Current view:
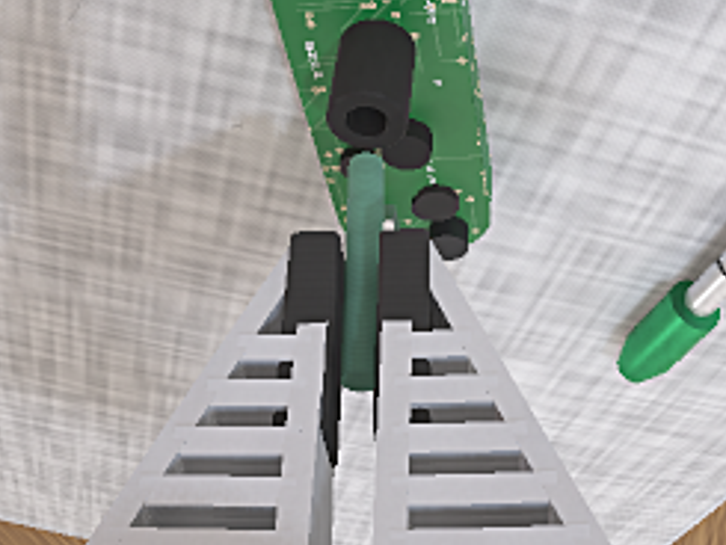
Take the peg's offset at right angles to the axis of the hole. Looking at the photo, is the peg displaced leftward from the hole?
No

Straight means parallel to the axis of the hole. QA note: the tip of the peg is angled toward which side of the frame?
Left

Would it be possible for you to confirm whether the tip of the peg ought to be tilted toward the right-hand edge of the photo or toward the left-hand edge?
It ought to be tilted toward the right-hand edge.

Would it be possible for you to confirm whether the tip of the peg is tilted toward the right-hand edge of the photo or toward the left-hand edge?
It is tilted toward the left-hand edge.

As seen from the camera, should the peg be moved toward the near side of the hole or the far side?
near
